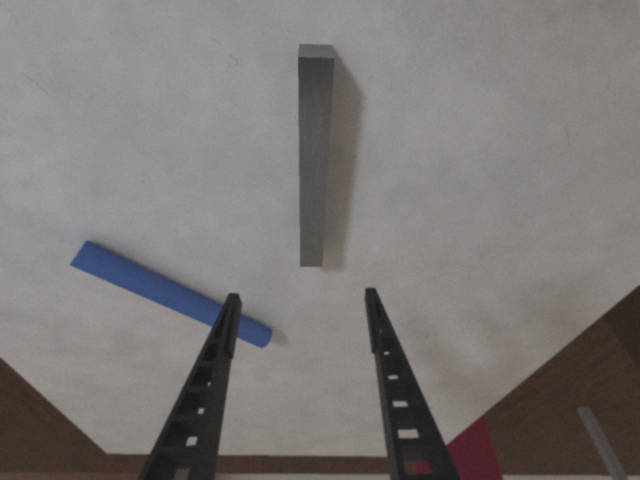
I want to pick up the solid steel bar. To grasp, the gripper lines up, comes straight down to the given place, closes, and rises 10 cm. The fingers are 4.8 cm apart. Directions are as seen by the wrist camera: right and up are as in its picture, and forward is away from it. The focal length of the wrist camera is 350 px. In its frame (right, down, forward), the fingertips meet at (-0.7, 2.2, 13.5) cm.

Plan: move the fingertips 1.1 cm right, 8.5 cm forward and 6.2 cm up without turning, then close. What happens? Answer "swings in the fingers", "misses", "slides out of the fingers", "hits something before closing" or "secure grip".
secure grip

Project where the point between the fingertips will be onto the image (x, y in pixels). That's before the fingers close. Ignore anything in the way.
(327, 176)

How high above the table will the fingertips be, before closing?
1.3 cm

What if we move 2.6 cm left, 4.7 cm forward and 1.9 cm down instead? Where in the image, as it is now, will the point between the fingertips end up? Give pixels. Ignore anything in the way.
(256, 318)

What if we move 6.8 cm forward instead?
(308, 277)

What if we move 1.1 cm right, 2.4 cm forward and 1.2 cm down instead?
(330, 313)

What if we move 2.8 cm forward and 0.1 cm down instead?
(305, 289)
